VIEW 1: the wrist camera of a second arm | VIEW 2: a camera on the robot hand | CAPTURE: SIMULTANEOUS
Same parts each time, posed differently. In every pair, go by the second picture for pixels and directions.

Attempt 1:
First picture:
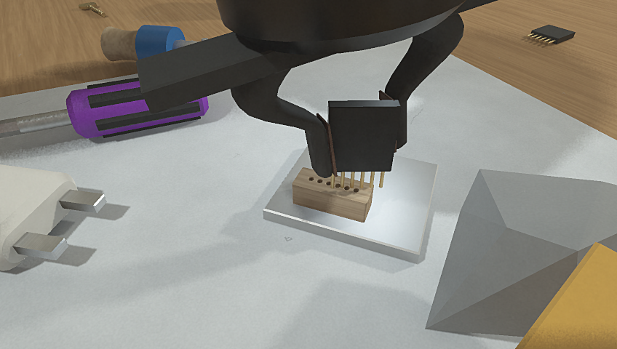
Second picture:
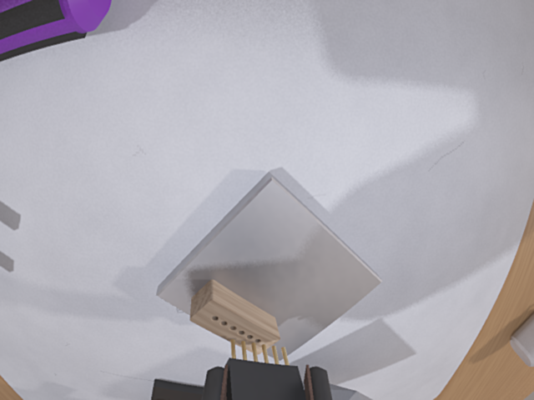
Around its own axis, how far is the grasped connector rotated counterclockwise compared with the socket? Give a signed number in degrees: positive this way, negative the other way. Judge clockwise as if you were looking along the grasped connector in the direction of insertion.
+22
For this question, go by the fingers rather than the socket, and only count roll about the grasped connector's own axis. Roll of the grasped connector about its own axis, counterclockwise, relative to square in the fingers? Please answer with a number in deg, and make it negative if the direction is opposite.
-23
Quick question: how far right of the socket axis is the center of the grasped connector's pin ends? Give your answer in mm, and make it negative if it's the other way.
+6.1
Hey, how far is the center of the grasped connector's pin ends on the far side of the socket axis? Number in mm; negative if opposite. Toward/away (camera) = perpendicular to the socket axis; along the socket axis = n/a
+6.5
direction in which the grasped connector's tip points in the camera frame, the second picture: [-0.14, -0.39, 0.91]

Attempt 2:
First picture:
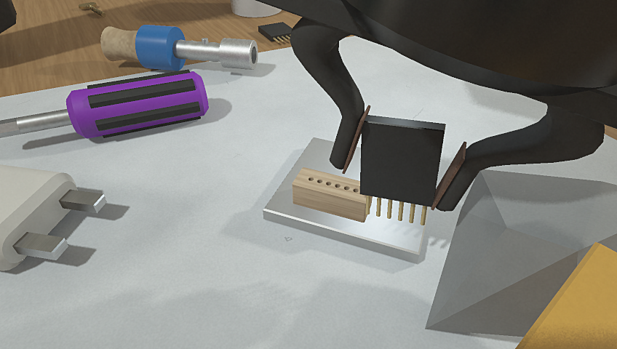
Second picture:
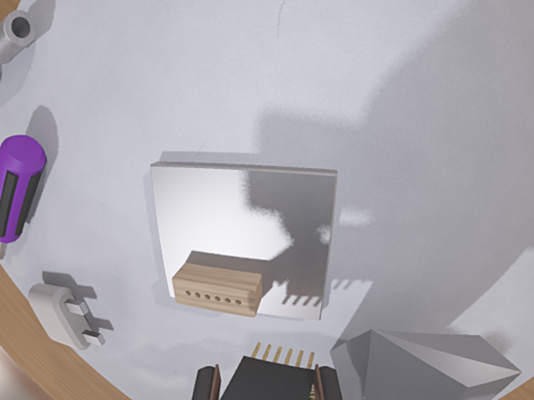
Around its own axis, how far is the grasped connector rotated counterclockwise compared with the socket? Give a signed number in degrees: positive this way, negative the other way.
0
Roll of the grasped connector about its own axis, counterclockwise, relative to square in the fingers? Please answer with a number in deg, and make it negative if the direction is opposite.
-1
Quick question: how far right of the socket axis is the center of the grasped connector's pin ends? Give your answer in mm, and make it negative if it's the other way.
+27.9
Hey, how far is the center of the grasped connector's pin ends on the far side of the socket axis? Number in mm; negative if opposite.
+6.1
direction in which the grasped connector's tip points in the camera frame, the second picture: [0.28, -0.25, 0.93]

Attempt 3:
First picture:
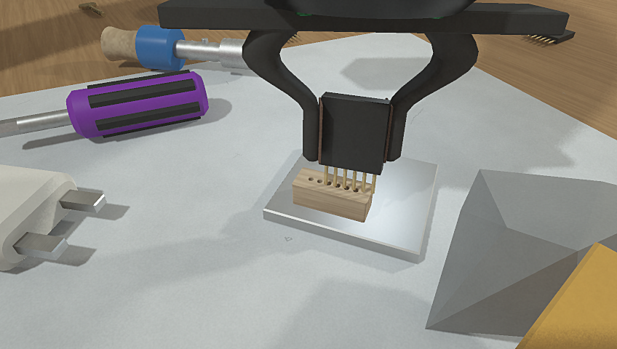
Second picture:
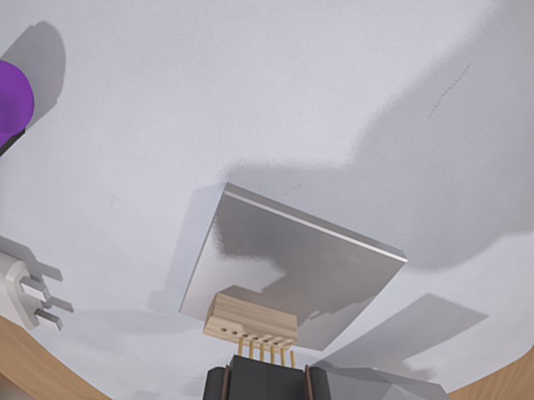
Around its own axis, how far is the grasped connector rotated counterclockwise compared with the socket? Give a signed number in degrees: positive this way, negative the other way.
+2
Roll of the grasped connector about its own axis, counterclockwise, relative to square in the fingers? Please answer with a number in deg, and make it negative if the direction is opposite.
-21
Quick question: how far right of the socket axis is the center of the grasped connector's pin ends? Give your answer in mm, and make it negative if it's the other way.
+5.6
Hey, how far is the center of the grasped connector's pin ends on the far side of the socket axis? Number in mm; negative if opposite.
+3.1
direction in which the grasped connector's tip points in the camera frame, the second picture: [0.00, -0.34, 0.94]

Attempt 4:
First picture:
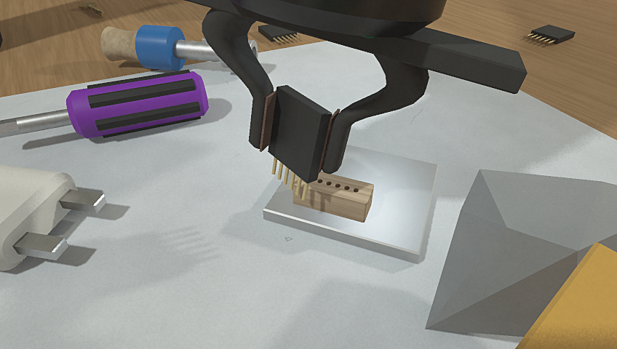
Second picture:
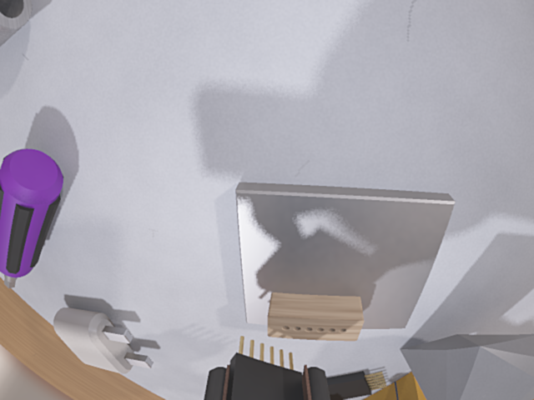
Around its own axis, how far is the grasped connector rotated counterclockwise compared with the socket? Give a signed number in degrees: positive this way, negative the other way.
-28
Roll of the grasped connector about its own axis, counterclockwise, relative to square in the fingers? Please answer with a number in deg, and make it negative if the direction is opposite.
-28
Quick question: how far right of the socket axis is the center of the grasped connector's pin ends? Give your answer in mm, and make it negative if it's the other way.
-14.3
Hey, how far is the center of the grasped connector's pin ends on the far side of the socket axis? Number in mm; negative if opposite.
+8.6
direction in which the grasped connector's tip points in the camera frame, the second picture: [0.00, -0.34, 0.94]
